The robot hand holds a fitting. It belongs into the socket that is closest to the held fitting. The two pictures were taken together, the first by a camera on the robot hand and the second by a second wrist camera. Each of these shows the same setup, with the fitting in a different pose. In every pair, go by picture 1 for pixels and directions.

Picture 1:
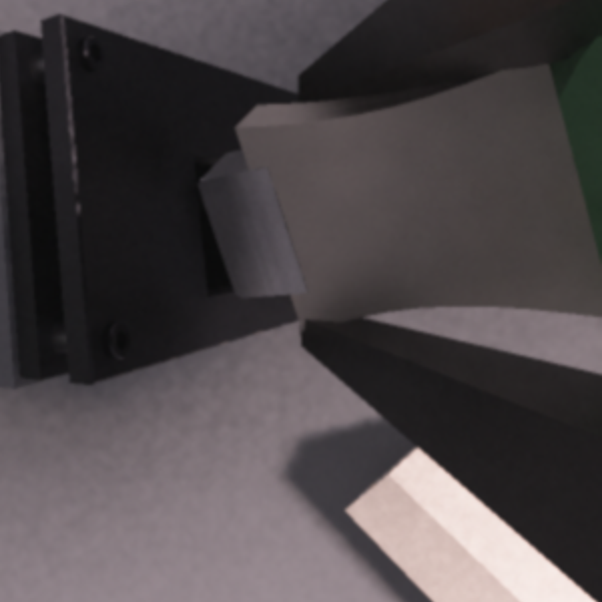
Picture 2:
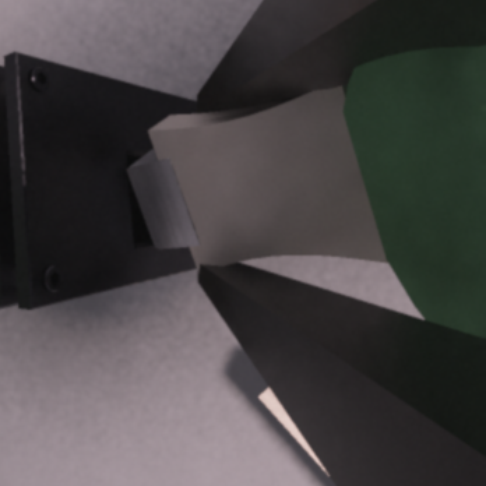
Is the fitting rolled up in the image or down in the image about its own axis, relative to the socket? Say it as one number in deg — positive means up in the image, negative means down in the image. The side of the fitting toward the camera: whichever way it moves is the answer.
-23
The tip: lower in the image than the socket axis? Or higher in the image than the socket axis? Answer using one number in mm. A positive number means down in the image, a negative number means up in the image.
0
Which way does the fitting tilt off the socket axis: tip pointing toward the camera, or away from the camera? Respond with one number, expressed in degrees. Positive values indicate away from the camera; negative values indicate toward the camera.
-3
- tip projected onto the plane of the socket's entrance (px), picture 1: (222, 224)

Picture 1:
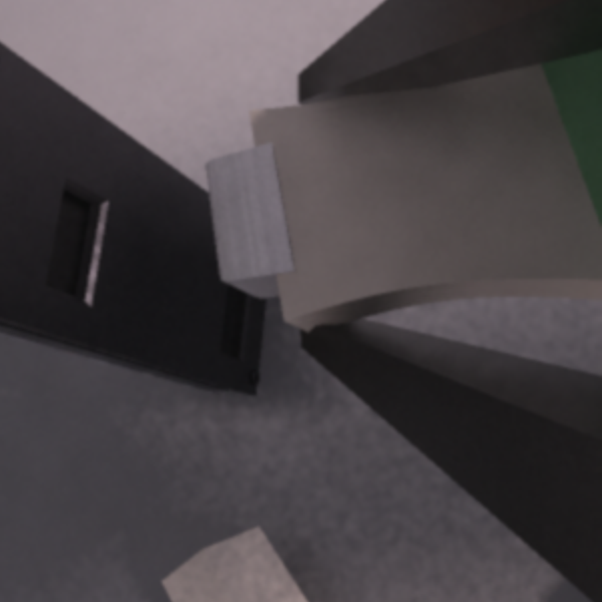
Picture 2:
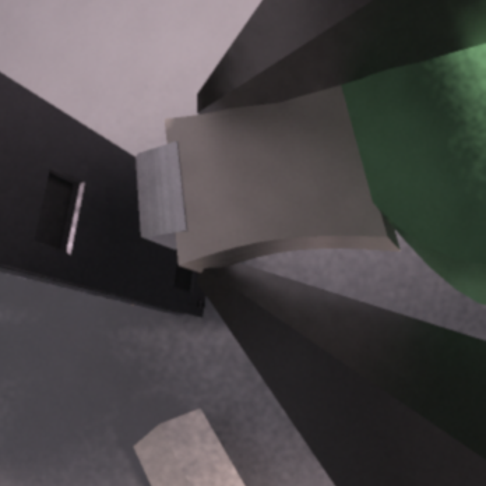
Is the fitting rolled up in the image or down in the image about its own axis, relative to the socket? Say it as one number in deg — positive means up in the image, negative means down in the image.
-1
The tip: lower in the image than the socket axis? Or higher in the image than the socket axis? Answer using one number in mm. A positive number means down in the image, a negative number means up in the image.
-4
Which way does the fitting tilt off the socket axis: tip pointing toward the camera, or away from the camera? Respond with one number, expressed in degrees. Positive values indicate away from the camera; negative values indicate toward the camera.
-3
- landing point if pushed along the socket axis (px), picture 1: (70, 225)

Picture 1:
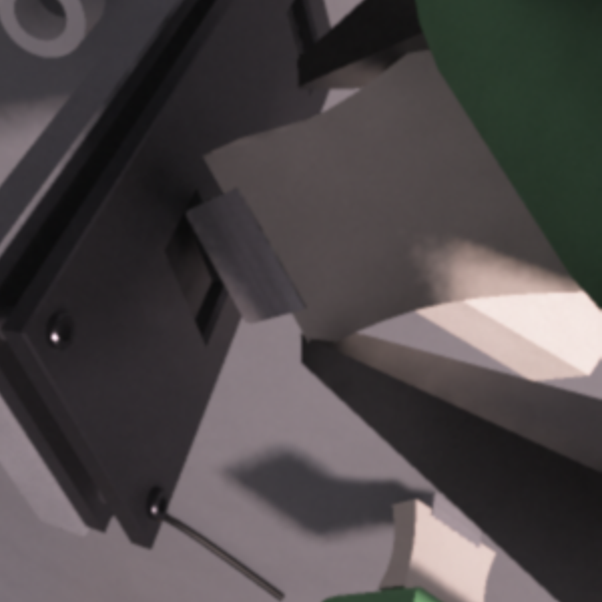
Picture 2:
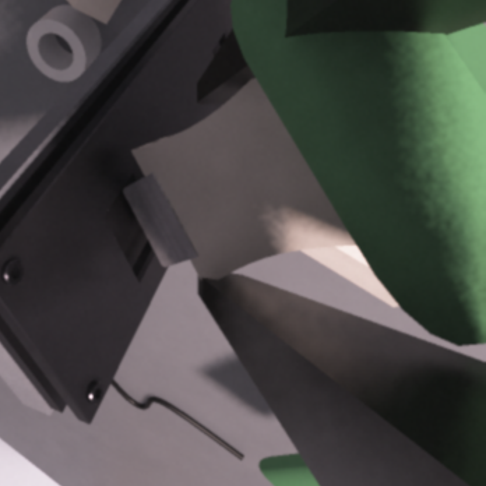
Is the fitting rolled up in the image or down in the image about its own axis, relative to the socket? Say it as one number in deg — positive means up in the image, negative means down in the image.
25
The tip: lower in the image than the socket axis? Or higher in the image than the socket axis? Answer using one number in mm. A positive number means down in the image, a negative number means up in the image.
-3
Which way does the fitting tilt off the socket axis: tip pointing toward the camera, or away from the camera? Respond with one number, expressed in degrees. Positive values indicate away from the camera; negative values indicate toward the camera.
15
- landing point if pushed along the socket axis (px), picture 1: (207, 253)
